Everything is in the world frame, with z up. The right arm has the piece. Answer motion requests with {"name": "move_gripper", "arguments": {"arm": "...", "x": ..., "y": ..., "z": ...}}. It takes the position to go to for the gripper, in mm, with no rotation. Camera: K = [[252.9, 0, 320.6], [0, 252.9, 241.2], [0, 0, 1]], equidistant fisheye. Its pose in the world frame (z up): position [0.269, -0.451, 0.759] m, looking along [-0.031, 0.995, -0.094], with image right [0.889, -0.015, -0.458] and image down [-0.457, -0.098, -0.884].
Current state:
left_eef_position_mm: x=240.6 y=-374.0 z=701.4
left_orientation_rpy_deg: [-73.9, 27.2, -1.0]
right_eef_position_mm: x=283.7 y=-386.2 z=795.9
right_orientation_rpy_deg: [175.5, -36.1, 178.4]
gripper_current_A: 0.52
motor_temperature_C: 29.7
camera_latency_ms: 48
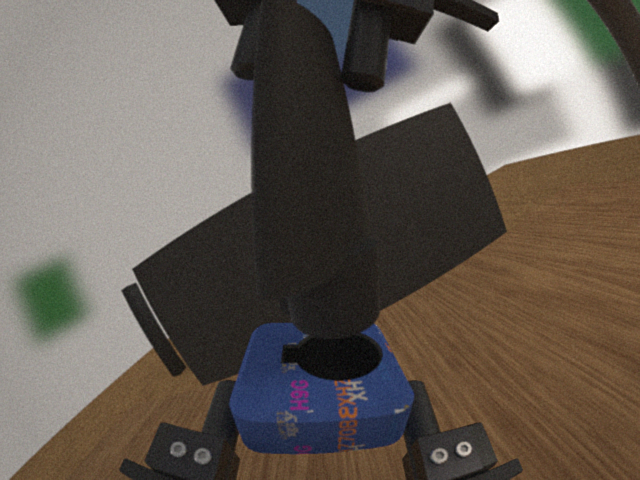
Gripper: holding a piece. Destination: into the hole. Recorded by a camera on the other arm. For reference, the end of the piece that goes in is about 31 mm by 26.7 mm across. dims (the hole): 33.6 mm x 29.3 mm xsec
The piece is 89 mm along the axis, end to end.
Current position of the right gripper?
x=283.7 y=-386.2 z=795.9
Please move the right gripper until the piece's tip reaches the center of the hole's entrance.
{"name": "move_gripper", "arguments": {"arm": "right", "x": 277.4, "y": -378.6, "z": 779.7}}
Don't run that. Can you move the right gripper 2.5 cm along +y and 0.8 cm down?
{"name": "move_gripper", "arguments": {"arm": "right", "x": 283.7, "y": -361.2, "z": 787.9}}
